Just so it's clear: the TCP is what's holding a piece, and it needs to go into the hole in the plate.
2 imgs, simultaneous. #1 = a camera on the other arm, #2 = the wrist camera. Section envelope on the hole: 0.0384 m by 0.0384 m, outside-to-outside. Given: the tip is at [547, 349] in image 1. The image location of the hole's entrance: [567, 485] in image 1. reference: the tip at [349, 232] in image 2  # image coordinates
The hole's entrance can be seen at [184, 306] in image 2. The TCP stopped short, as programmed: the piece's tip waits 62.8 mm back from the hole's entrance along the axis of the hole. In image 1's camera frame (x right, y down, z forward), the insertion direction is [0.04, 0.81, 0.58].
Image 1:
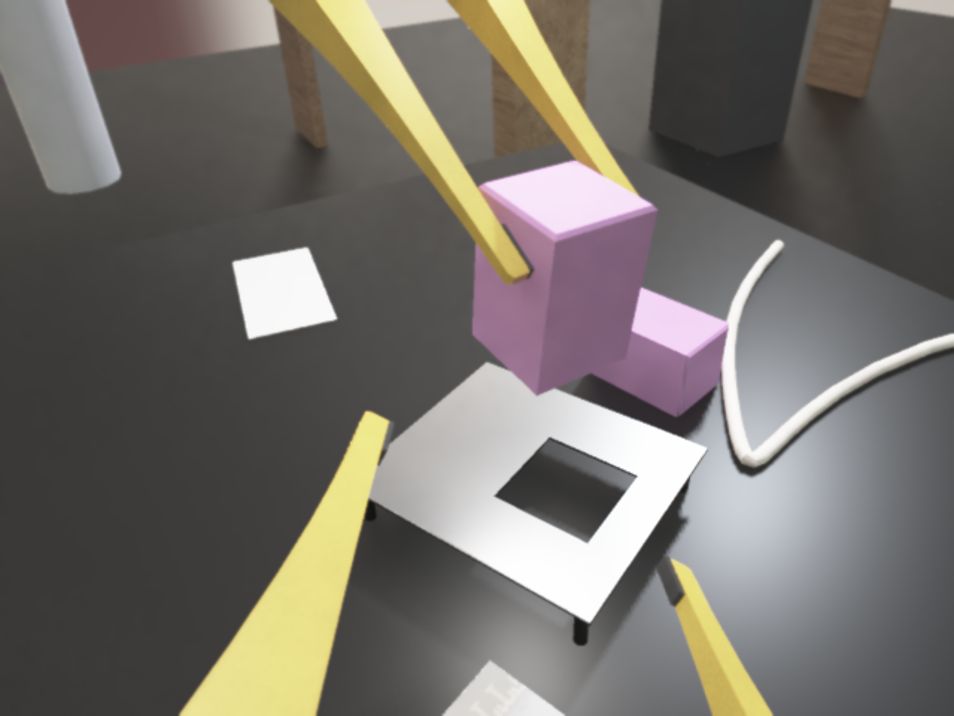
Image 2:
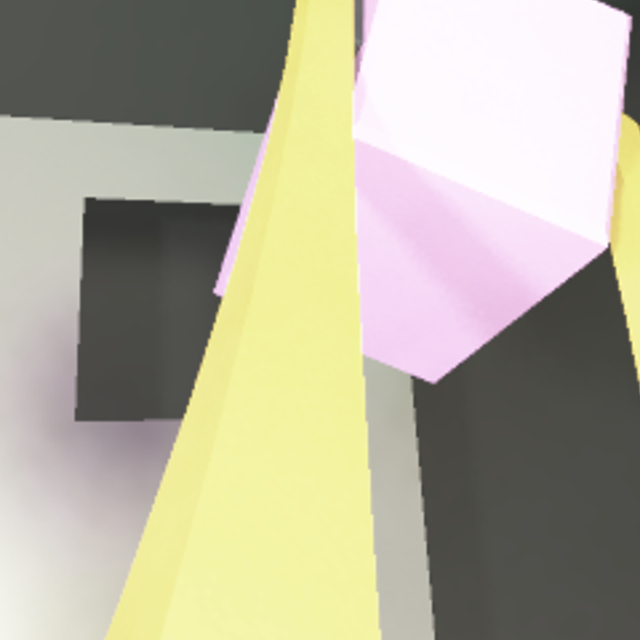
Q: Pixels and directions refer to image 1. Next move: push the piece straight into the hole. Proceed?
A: No. Tilt the piece's rear end 5° left and 3° to the far side, pivoting on its tip. Roll it 21° counterclockwise, as seen from its rear end. Shift the piece 8 mm right and 4 mm to the far side. Then slide it straight in.

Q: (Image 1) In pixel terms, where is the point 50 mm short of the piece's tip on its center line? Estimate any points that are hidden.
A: [566, 200]

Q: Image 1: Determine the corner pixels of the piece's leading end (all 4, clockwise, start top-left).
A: [477, 338], [556, 309], [619, 360], [537, 395]

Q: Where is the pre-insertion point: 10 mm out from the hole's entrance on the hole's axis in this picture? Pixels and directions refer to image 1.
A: [567, 465]

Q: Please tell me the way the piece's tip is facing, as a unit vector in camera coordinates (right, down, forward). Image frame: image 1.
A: [-0.04, 0.78, 0.63]

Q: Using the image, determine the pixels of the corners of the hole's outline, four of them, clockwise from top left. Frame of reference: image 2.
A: [84, 197], [278, 206], [287, 418], [74, 421]

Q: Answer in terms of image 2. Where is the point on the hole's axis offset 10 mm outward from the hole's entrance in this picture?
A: [199, 291]

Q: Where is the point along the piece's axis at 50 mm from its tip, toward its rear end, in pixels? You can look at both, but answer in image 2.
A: [497, 72]

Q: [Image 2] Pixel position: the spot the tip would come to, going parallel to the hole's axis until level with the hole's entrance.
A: [223, 334]

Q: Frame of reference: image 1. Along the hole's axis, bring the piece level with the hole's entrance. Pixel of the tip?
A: [544, 492]
